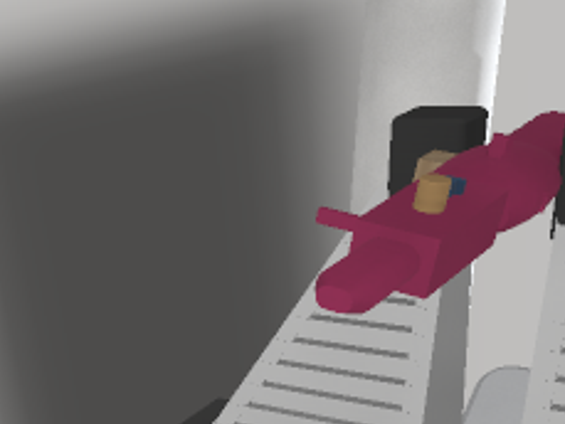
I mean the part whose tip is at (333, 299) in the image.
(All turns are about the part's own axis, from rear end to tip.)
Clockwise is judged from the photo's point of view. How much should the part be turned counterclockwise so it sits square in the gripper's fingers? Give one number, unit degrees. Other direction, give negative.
10
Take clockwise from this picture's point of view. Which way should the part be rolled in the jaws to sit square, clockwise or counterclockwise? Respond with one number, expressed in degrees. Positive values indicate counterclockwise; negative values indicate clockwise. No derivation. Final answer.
10
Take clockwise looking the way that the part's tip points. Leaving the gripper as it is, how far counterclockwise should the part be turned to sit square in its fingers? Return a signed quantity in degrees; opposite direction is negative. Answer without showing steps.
-10
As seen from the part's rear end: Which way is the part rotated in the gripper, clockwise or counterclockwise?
counterclockwise
